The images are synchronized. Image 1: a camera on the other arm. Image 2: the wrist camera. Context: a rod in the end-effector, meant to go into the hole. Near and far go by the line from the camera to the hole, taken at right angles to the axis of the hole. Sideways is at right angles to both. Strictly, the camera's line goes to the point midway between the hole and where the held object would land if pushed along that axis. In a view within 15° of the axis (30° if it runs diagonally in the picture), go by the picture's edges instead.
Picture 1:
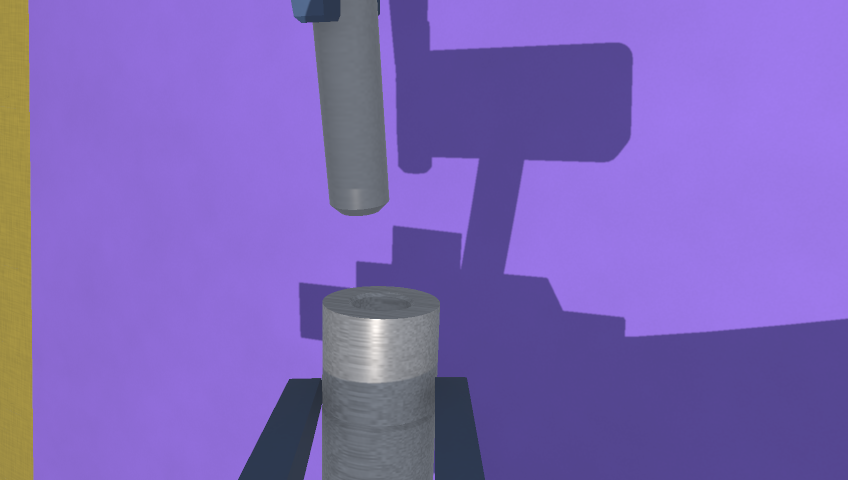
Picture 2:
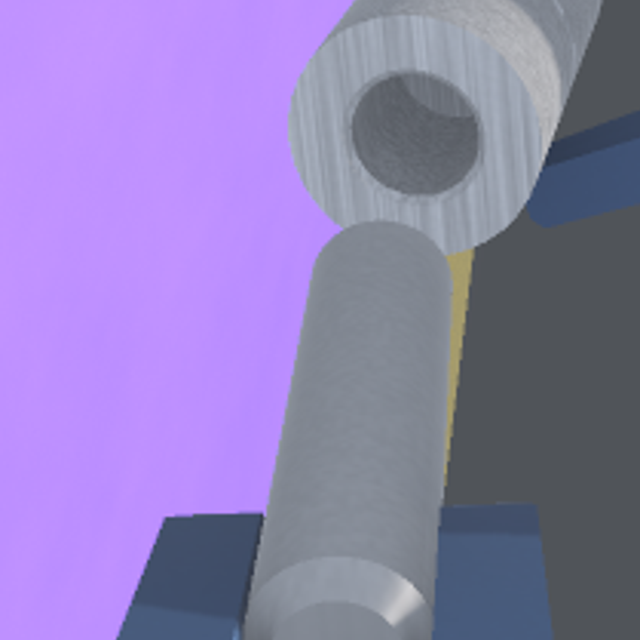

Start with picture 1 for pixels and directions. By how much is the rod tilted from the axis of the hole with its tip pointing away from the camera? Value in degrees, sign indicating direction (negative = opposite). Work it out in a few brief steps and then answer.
If it were straight, the rod would be seen about 82° from end-on
It's seen about 74° from end-on
Its back end leans 82 - 74 = 8° nearer to the camera, so its tip points further from the camera
Answer: 8

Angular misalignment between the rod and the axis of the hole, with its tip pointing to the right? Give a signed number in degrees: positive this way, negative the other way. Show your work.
Tip at (360, 210)
30 mm back along its center line: (349, 66)
If it were straight, that would be at (362, 66)
The difference has a component of 12.8 px to the left
At about 4.94 px/mm, that's 12.8 / 4.94 = 2.6 mm
Its back end leans asin(2.6 / 30) = 5° that way, so its tip points to the right
Answer: 5

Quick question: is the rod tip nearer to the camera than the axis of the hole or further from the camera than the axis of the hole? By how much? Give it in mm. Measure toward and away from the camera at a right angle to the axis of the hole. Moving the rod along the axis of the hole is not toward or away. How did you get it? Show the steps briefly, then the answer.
Picture 1: tip at (360, 210), hole at (381, 301)
Picture 2: tip at (382, 274), hole at (413, 138)
Let g be the gap along the axis, d the offset away from picture 1's camera, and s the offset to the right in picture 1
s ≈ -5.0 mm
In picture 1 it looks 19.5 mm out along the axis: 0.96 g + 0.28 d + 0.01 s = 19.5
In picture 2 it looks 3.5 mm across the axis (right is positive): -0.61 d - 0.79 s = 3.5
Solving: g = 20.1 mm, d = 0.7 mm
Answer: further, 0.7 mm
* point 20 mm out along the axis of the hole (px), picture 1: (383, 211)
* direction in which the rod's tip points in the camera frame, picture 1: [0.04, 0.94, 0.33]
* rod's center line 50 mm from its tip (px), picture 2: (341, 627)
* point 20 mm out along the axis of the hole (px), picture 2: (366, 223)
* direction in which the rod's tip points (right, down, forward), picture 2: [0.00, -0.36, 0.93]
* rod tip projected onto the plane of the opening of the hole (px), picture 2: (427, 184)
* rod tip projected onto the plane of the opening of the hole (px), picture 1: (358, 299)
